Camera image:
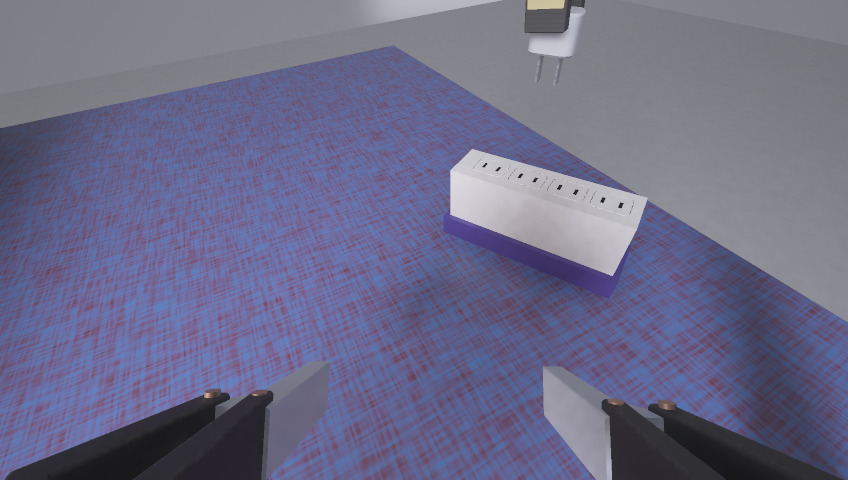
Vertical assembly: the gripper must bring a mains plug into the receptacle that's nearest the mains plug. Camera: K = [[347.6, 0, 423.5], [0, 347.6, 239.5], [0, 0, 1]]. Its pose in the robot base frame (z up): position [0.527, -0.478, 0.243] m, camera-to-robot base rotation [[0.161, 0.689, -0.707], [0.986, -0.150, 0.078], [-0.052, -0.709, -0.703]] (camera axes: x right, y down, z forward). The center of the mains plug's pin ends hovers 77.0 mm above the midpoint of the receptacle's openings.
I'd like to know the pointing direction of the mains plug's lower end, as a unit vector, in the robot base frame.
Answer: [-0.01, 0.01, -1.00]

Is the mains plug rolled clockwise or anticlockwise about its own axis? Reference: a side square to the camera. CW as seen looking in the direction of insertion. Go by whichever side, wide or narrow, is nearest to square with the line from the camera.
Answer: clockwise

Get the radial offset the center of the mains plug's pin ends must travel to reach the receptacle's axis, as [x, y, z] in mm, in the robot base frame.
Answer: [-0.4, -0.1, 0.0]

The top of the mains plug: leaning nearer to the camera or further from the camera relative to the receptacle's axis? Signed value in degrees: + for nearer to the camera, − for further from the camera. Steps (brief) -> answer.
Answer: Lower end at x=546, y=83
20 mm back along its center line: x=552, y=50
If it were straight, that would be at x=552, y=50
The difference has a component of 0.1 px nearer to the camera
At about 0.51 px/mm, that's 0.1 / 0.51 = 0.2 mm
Its top leans asin(0.2 / 20) = 1° that way, so its lower end points further from the camera
Answer: 1

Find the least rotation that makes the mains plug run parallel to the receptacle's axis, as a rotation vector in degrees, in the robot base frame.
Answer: [0, 0, 0]

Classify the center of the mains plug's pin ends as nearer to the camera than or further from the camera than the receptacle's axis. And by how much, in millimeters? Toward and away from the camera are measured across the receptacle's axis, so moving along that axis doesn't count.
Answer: 0.3 mm nearer
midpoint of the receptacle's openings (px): x=527, y=177
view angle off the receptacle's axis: 56°
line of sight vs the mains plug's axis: 69°
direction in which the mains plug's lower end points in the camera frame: [0.06, 0.70, 0.71]
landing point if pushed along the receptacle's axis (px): x=528, y=178
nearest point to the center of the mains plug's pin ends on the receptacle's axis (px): x=545, y=82
